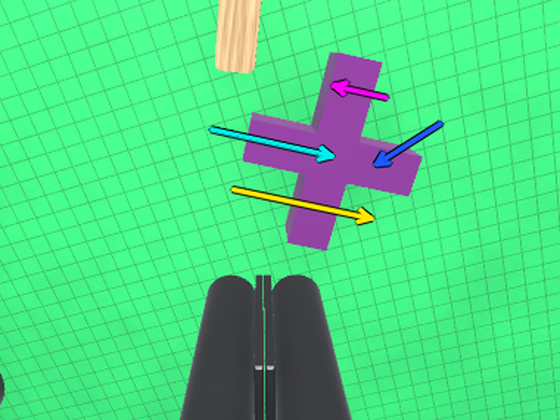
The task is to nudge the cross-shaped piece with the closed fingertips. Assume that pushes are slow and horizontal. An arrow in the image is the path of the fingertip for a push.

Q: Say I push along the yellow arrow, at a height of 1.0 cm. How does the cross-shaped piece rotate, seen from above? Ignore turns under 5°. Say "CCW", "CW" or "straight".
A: CCW

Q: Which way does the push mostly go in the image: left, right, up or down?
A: right

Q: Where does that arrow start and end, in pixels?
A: From (233, 189) to (370, 218)
